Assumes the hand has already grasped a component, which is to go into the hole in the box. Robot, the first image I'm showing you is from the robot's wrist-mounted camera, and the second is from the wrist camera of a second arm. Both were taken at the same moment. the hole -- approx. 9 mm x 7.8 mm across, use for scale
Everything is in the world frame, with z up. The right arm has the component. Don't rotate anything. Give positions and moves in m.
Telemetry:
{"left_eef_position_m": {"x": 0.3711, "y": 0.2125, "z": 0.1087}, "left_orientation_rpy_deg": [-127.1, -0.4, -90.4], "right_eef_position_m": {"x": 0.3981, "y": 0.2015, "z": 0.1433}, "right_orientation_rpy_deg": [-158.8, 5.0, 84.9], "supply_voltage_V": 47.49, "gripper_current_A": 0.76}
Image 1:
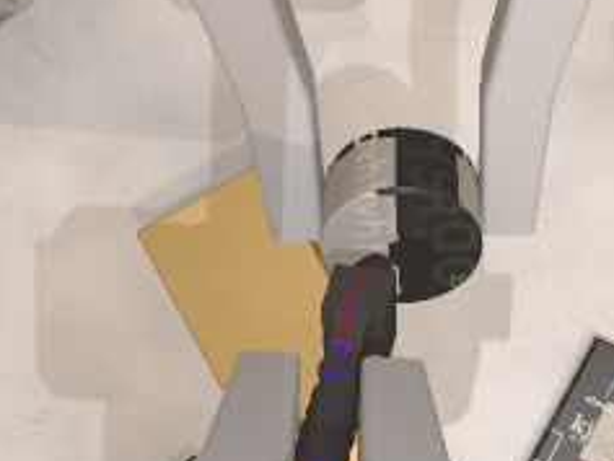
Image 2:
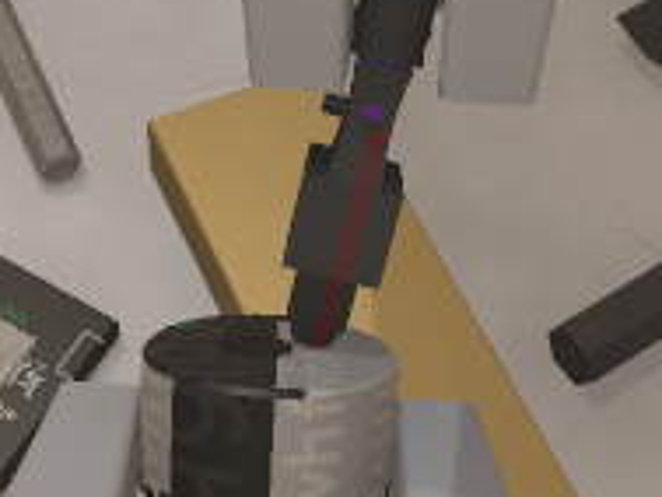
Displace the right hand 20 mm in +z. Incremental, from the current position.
{"x": 0.0000, "y": 0.0000, "z": 0.0200}
